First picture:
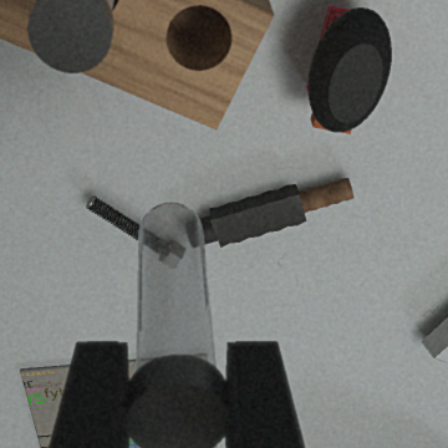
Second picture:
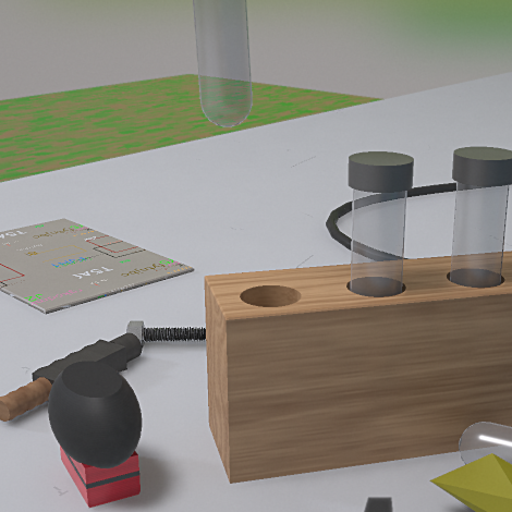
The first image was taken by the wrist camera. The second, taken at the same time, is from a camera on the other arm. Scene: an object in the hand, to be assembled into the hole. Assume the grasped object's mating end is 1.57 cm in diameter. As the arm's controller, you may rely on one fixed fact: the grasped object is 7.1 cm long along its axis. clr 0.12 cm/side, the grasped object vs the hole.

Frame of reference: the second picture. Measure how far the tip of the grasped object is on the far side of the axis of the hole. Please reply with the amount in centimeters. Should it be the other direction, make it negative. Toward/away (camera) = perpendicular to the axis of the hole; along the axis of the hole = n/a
3.0
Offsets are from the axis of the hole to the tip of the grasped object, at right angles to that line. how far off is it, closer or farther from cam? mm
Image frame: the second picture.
farther, 30 mm
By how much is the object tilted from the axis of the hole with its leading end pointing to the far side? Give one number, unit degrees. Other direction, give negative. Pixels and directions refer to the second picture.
-1
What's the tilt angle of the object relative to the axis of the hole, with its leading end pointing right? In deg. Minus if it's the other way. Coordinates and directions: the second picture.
3
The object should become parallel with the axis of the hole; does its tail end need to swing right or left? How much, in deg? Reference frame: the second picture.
Right, 3°
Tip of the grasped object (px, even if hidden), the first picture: (170, 217)
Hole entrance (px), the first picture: (199, 38)
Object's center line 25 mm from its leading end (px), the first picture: (172, 275)
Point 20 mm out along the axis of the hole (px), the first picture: (200, 62)
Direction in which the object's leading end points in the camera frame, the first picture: [-0.06, -0.58, 0.81]
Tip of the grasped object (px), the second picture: (228, 126)
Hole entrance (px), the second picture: (270, 295)
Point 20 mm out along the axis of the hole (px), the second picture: (270, 230)
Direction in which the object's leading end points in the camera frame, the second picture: [0.03, 0.94, 0.35]
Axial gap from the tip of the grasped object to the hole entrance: 4.4 cm
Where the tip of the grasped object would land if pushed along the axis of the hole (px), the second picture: (231, 263)
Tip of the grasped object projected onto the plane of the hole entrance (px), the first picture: (171, 144)
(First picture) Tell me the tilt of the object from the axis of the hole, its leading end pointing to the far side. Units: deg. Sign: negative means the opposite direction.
-2
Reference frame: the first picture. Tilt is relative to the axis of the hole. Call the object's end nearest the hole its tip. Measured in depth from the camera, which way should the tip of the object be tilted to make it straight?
Away from the camera
